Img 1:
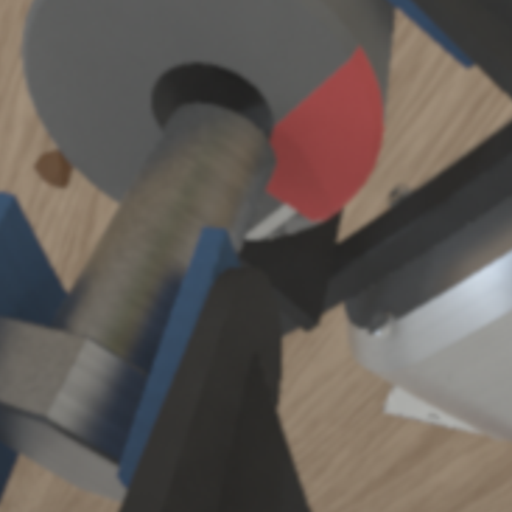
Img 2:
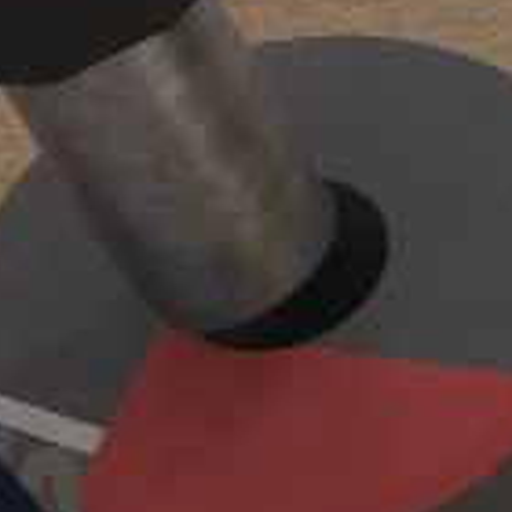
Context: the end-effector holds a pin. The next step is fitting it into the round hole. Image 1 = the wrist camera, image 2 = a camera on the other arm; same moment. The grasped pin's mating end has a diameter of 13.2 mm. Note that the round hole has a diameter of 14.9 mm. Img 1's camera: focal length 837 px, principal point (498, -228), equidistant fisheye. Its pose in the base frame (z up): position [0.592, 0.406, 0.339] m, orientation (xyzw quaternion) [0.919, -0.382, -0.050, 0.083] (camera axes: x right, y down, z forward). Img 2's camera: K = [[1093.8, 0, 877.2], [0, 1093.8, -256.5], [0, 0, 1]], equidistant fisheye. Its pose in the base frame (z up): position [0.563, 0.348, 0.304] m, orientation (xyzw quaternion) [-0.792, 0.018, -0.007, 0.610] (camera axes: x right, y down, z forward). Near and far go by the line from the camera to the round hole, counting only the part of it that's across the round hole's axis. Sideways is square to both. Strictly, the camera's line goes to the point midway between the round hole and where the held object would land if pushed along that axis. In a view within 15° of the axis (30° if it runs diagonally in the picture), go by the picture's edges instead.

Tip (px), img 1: (224, 140)
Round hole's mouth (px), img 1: (211, 114)
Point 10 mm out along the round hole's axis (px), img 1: (190, 170)
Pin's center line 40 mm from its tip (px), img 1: (73, 442)
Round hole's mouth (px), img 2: (273, 256)
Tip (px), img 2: (245, 260)
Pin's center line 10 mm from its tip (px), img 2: (157, 121)
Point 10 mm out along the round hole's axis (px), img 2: (219, 130)
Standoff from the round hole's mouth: 2 mm
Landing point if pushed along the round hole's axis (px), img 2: (258, 287)
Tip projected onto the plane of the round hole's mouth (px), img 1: (229, 127)

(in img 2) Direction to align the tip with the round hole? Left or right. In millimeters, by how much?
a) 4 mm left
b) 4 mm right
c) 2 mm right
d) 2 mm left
c

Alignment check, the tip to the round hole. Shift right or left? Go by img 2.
Right

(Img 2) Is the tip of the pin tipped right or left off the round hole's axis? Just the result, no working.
Right

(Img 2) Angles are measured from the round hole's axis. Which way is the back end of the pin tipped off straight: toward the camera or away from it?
The back end is tipped away from the camera.

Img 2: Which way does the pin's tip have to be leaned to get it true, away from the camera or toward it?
Away

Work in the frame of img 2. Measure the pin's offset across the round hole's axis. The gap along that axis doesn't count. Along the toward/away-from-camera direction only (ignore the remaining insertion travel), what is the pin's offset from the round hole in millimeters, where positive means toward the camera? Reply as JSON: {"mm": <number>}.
{"mm": 2}

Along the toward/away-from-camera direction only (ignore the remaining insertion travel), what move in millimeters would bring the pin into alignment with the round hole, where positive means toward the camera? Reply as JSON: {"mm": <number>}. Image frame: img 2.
{"mm": -2}
